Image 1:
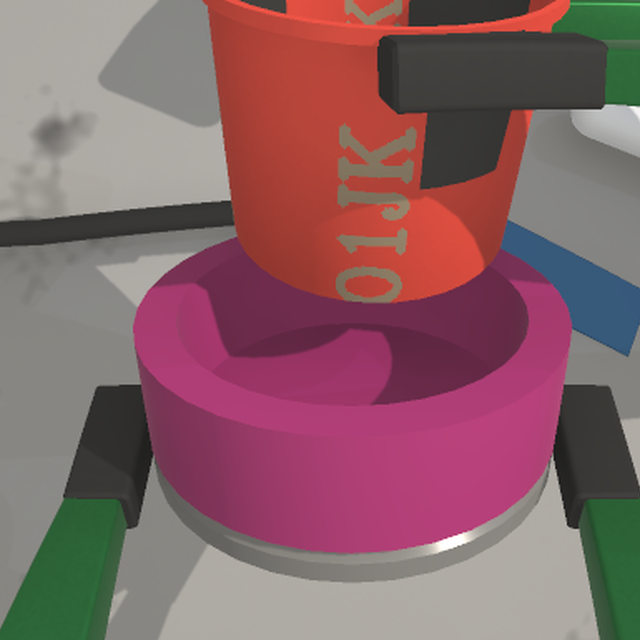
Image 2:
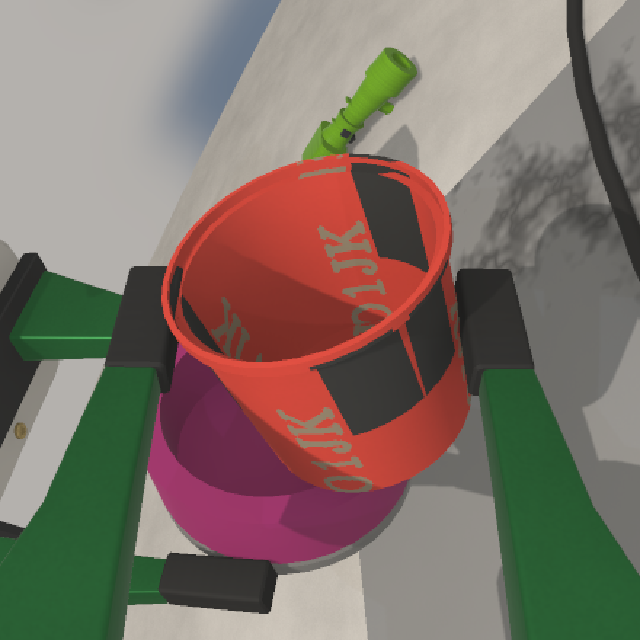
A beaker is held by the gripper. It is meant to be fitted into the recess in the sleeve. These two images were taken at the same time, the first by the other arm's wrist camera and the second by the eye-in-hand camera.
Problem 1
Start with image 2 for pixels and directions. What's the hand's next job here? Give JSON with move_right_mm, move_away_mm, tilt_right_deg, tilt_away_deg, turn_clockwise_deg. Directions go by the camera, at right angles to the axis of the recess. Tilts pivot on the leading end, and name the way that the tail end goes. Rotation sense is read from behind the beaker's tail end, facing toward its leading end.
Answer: {"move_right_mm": -18.3, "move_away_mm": 7.6, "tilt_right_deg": 13, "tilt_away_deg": -2, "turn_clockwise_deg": 0}
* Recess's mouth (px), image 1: (352, 304)
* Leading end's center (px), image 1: (369, 215)
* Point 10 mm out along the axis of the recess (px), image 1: (352, 235)
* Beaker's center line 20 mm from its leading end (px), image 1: (375, 96)
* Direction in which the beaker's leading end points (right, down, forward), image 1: [-0.03, 0.63, 0.77]
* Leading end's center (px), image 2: (367, 400)
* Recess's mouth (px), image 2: (272, 396)
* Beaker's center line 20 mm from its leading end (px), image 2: (337, 332)
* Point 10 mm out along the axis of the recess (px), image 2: (265, 364)
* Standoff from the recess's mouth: 4.6 mm
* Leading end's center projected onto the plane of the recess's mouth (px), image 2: (368, 414)
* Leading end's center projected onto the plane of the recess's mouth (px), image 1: (369, 242)
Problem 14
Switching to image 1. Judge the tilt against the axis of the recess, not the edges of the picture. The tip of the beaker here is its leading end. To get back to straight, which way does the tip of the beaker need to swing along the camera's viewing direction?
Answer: Toward the camera
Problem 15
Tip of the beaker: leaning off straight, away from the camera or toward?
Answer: Away
